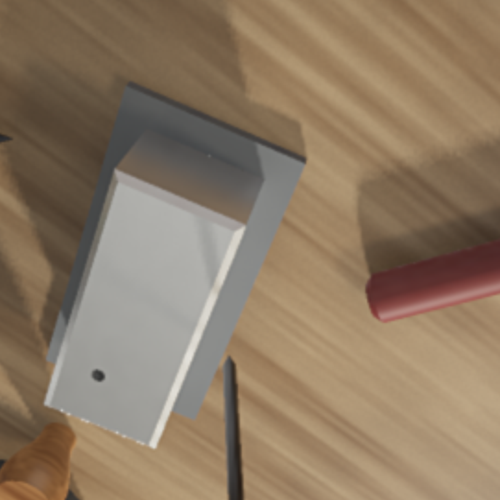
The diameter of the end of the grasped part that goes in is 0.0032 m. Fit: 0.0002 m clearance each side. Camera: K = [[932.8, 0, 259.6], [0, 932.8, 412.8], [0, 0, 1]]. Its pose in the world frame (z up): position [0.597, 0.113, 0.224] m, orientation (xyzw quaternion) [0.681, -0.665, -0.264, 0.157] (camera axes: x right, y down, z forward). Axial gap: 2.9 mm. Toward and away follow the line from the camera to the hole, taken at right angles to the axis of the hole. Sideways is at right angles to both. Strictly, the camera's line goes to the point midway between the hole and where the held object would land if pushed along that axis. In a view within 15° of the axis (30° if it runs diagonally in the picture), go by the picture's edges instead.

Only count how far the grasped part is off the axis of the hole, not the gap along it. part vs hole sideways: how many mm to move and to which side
26.1 mm, left
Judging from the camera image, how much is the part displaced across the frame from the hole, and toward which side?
26.1 mm toward the right
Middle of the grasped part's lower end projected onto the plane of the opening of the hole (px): (231, 349)
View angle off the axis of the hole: 37°
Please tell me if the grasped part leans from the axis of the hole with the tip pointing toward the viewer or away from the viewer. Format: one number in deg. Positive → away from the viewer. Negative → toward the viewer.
+5
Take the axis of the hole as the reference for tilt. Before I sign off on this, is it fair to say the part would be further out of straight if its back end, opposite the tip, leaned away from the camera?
No
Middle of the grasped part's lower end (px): (229, 355)
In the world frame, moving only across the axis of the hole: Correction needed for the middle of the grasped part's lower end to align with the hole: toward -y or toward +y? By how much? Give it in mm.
+y, 33.2 mm
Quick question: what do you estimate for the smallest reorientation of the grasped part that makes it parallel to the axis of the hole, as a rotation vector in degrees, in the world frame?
[-12, 0, 0]
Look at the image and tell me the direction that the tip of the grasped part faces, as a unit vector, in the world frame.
[0.00, 0.20, -0.98]
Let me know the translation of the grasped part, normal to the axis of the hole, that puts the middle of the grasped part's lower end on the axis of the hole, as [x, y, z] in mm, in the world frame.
[-9.5, 33.2, 0.0]
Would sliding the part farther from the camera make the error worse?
No
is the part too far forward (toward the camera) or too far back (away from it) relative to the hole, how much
too far forward, 22.7 mm
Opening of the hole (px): (98, 375)
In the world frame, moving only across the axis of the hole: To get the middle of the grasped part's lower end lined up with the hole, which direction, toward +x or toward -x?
-x
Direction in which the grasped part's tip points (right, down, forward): [-0.05, -0.56, 0.82]
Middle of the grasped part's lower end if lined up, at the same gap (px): (94, 381)
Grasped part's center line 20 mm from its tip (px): (231, 404)
